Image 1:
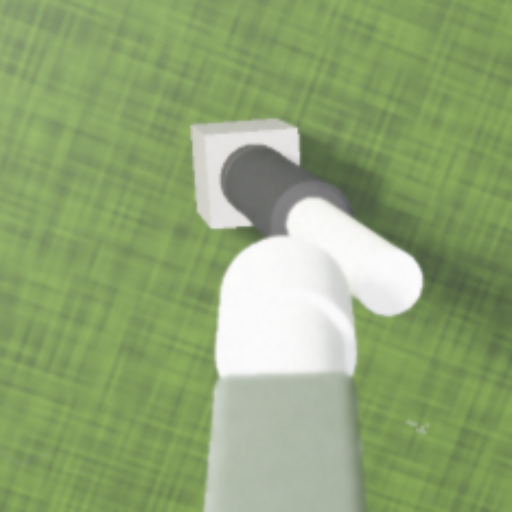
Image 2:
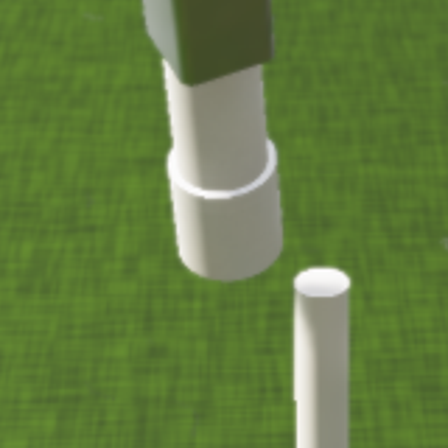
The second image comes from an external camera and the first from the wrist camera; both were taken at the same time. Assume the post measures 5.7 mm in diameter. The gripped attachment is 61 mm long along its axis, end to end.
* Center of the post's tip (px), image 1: [389, 282]
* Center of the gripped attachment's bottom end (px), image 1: [286, 297]
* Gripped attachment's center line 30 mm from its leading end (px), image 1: [286, 461]
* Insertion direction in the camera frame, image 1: [-0.14, -0.17, 0.98]
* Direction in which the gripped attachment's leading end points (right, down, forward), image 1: [0.00, -0.37, 0.93]
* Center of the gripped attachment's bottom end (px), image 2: [231, 245]
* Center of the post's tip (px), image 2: [321, 282]
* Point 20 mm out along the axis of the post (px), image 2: [320, 113]
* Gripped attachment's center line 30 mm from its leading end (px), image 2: [208, 17]
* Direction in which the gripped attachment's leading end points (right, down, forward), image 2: [0.03, 0.78, 0.62]
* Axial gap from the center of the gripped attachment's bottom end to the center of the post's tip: 7.0 mm
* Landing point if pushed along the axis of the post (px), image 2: [232, 303]
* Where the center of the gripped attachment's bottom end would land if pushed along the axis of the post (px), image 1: [274, 284]
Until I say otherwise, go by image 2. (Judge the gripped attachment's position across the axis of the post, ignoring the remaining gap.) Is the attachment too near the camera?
Yes
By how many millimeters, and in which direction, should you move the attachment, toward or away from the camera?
3.6 mm away from the camera
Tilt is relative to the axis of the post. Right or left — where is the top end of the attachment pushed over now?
It is pushed over to the left.
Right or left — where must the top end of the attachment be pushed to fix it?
It must be pushed to the right.
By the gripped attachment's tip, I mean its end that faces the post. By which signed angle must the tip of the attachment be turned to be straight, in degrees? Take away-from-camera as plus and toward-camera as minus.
-14°
